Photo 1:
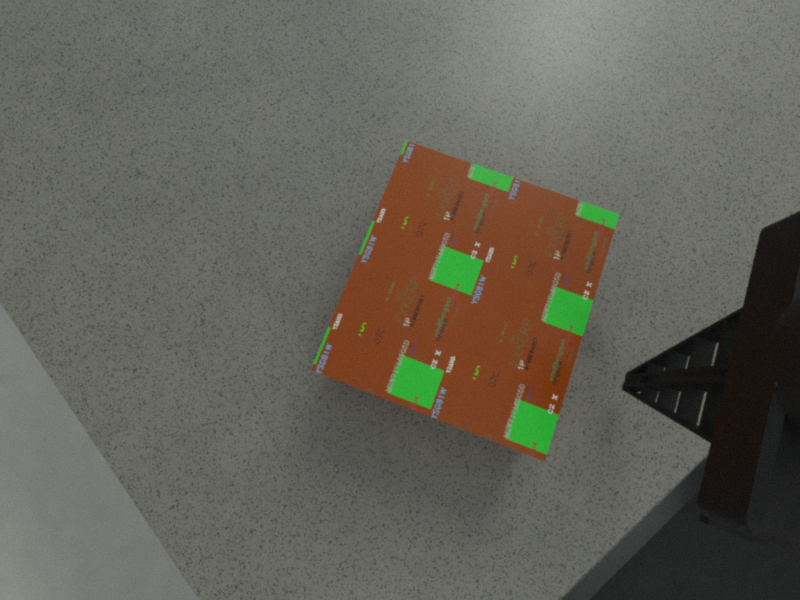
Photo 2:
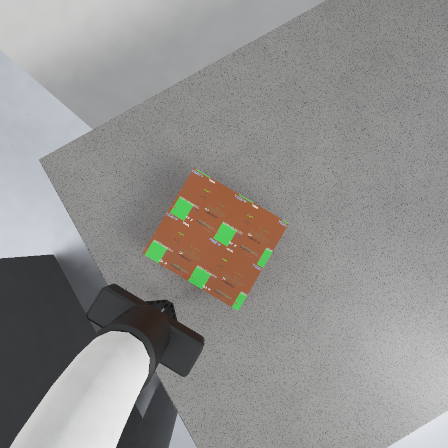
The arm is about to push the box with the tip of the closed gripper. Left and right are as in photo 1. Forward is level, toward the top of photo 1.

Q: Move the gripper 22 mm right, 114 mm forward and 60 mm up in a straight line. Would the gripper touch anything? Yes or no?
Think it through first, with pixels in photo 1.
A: Path of the gripper's tip: (630, 383) to (705, 157)
Height above the table: 15 mm to 74 mm
Nothing is in the way.
Answer: No
